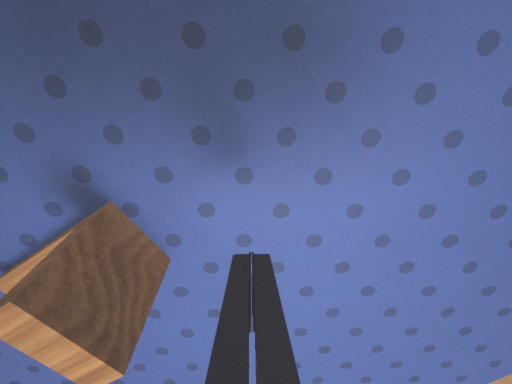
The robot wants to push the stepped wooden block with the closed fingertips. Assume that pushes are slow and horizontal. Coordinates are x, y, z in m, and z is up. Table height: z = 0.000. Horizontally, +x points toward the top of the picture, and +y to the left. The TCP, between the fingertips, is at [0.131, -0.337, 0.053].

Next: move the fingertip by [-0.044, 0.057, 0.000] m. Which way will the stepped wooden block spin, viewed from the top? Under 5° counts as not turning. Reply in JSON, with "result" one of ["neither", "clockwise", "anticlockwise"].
{"result": "clockwise"}

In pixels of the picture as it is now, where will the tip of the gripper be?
[114, 348]

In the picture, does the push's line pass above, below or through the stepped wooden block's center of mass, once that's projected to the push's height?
Below it
